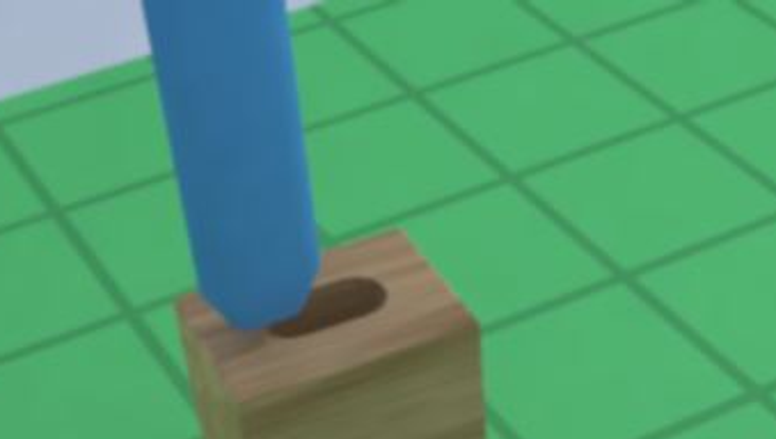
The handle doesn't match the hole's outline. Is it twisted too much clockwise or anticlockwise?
anticlockwise

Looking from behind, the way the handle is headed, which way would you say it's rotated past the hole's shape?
Counterclockwise.

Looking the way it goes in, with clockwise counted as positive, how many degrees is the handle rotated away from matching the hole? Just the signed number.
-3

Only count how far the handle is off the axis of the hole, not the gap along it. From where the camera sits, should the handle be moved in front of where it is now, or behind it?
behind

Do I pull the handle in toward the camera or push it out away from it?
Push it out away from the camera, 1.5 mm.

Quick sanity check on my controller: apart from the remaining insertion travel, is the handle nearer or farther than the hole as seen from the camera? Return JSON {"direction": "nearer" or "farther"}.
{"direction": "nearer"}

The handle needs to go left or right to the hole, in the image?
Right
